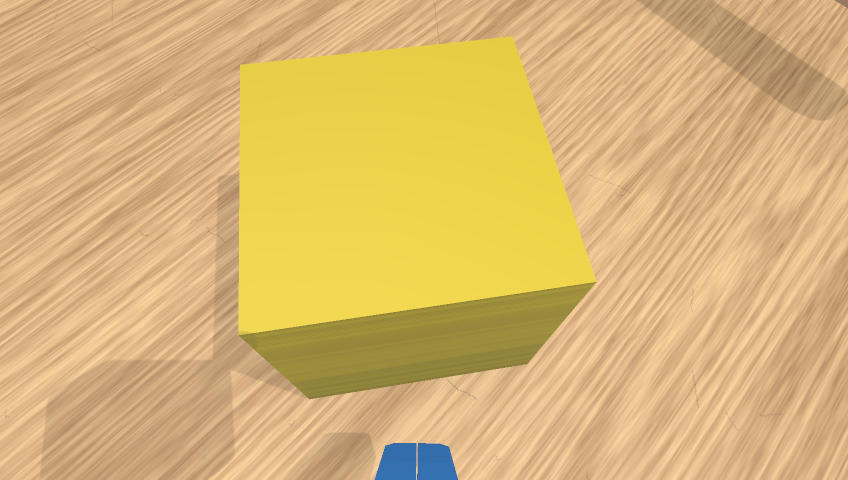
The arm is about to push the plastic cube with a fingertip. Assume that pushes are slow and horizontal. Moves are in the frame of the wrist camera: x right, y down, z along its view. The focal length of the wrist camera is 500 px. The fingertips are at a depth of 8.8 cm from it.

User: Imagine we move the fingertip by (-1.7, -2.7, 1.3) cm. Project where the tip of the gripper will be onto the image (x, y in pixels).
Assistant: (331, 294)

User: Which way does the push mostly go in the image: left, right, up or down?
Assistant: up

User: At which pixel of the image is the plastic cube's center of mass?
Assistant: (402, 233)

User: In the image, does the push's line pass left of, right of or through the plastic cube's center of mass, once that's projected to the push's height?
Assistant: Left of it

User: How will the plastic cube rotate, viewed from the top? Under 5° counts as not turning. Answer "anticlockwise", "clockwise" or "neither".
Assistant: clockwise

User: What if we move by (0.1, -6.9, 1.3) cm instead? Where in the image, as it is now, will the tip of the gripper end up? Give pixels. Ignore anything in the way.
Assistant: (422, 83)

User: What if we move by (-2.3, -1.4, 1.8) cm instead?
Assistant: (308, 350)
